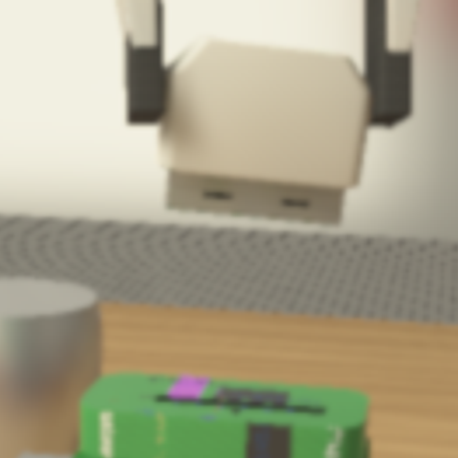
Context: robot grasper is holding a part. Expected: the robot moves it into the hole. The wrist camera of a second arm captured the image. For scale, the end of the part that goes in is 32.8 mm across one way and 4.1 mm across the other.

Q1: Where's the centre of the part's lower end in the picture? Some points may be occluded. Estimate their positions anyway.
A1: [252, 216]

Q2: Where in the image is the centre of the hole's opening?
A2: [240, 404]

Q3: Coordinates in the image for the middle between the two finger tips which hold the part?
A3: [267, 121]

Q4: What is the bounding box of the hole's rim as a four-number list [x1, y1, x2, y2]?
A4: [153, 394, 327, 414]

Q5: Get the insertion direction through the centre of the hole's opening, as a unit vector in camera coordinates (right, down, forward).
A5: [-0.03, 0.93, 0.37]

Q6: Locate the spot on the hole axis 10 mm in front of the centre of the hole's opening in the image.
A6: [242, 354]

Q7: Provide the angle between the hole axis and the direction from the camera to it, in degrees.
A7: 74°

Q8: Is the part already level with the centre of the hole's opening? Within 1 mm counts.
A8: no

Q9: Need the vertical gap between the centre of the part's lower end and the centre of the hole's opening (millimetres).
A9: 36 mm

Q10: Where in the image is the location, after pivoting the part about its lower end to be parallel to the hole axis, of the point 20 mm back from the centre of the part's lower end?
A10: [256, 104]

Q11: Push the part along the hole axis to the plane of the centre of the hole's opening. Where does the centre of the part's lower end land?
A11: [245, 404]

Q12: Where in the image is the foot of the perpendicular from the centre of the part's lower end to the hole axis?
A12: [246, 216]

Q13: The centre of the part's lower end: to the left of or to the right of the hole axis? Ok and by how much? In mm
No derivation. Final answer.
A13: right, 1 mm

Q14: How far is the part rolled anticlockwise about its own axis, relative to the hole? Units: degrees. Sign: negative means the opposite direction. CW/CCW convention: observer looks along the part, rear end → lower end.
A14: +17

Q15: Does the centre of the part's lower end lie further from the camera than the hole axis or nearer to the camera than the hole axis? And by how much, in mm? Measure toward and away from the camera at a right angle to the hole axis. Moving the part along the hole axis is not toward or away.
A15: Hard to tell from this view: somewhere between 8 mm nearer and 3 mm further. A closer look or another angle would help.
